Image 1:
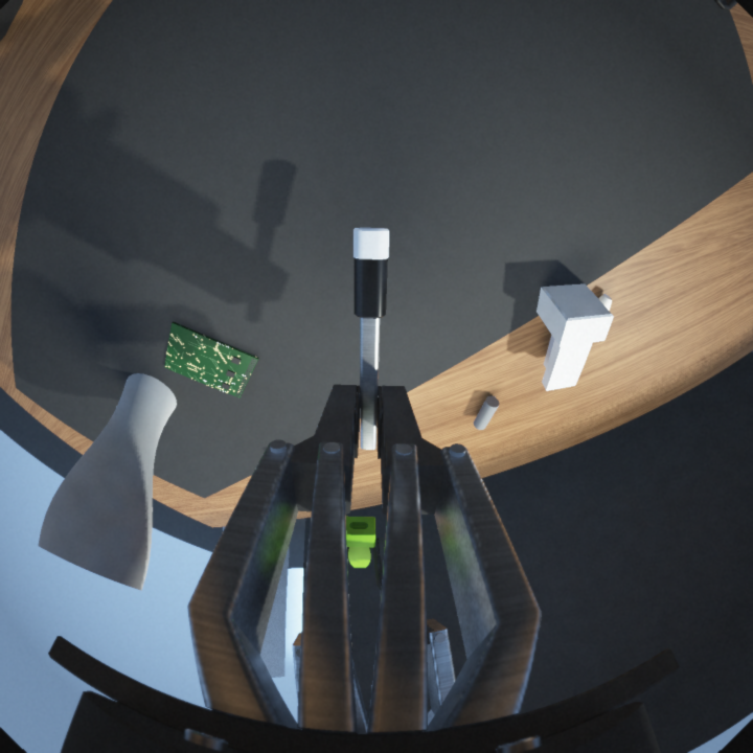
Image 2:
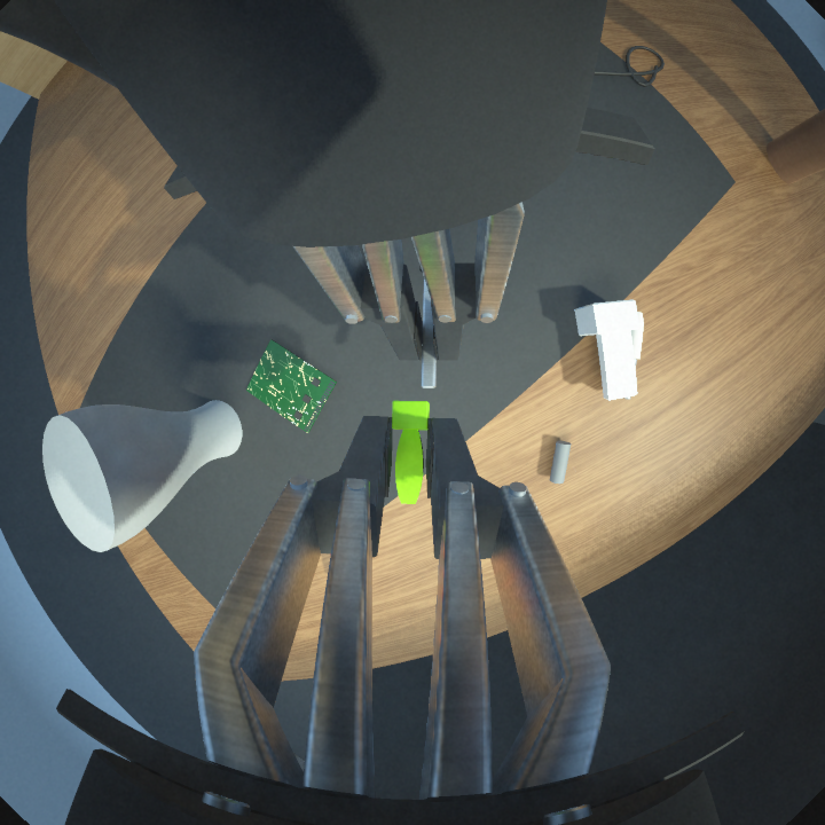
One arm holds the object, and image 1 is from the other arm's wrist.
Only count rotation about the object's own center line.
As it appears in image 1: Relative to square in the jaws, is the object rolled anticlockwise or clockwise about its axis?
Clockwise
